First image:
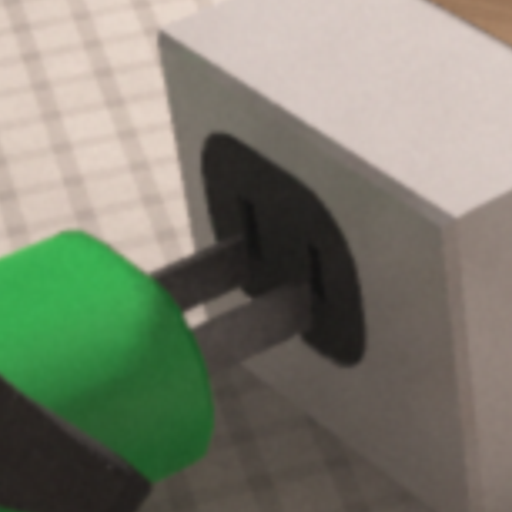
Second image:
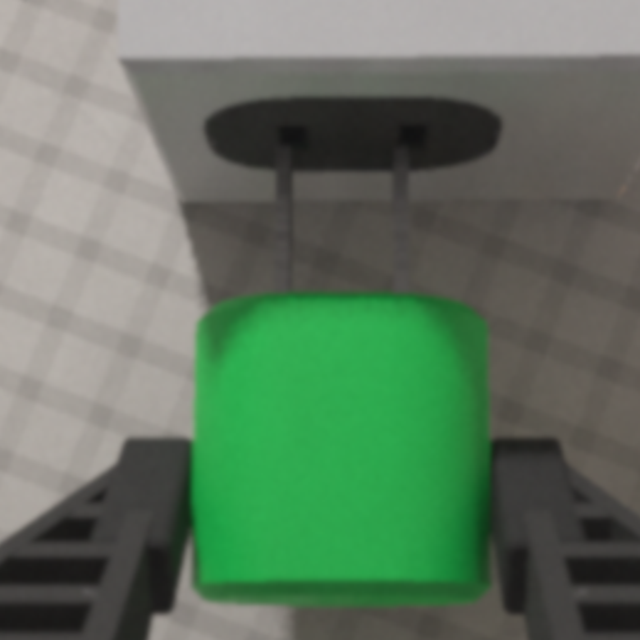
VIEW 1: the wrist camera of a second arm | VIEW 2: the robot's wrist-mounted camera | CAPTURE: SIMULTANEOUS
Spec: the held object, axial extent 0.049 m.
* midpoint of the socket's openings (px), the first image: (281, 250)
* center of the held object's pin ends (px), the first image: (278, 279)
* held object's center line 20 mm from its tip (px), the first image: (130, 346)
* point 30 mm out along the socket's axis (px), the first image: (56, 361)
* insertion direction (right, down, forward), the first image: [0.73, -0.42, 0.53]
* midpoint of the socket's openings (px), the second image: (353, 137)
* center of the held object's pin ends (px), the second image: (342, 153)
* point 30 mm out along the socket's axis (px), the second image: (355, 415)
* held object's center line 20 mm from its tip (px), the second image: (342, 331)
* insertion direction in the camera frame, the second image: [-0.01, -0.99, 0.12]
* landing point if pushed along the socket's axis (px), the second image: (342, 150)
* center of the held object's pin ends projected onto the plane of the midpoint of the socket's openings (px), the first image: (280, 277)

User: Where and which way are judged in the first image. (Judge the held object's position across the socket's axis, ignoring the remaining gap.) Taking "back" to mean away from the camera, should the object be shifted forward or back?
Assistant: forward

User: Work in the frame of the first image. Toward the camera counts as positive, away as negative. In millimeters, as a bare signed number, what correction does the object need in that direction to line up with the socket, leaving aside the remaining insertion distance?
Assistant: 3.8

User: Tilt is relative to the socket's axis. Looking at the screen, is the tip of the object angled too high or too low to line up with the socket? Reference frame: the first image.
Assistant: Too low

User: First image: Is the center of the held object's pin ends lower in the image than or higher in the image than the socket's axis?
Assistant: lower

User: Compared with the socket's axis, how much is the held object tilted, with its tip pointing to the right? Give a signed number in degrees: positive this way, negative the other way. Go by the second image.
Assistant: 1
